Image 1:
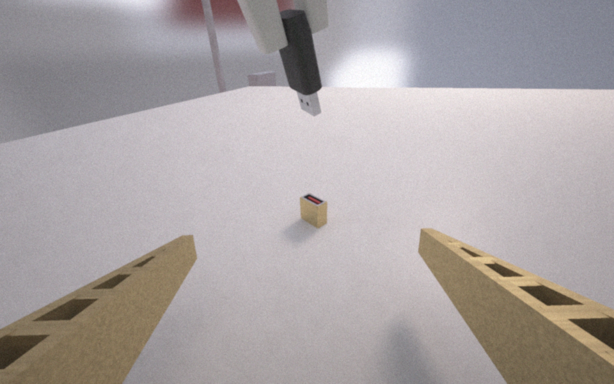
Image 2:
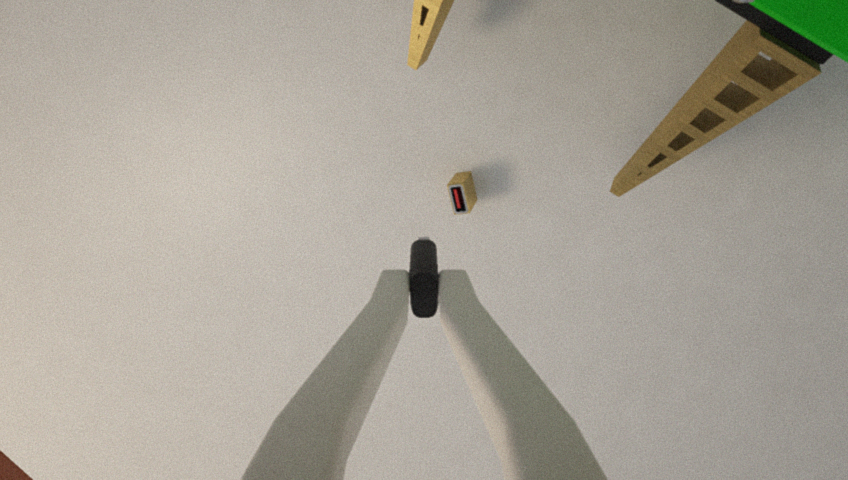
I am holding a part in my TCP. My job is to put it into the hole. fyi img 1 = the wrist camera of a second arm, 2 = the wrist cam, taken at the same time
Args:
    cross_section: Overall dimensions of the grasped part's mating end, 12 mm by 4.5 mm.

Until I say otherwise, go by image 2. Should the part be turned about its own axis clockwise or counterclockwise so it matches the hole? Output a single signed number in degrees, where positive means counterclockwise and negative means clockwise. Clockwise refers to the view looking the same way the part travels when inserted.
12
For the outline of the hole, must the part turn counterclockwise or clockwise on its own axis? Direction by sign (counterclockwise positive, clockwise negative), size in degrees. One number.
12
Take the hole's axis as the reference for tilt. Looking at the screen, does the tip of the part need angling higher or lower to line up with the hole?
Higher
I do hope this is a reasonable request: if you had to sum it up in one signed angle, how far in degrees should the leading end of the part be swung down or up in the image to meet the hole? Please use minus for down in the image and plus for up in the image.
+9°
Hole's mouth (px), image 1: (313,199)
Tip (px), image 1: (311,111)
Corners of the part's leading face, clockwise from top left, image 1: (301,109), (308,105), (321,112), (314,117)
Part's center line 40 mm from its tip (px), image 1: (287,15)
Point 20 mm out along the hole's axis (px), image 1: (312,168)
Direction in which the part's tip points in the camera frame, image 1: [0.23, 0.67, 0.71]
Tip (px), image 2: (424,250)
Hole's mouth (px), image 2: (458,199)
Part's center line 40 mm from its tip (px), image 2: (424,294)
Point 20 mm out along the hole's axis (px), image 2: (446,217)
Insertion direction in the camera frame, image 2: [0.32, -0.46, 0.83]
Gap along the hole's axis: 51 mm
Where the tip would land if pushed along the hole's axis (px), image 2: (458,199)
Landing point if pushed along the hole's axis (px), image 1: (313,199)
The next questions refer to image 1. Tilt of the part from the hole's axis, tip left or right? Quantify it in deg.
Right, 11 degrees
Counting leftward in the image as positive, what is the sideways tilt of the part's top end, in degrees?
11°
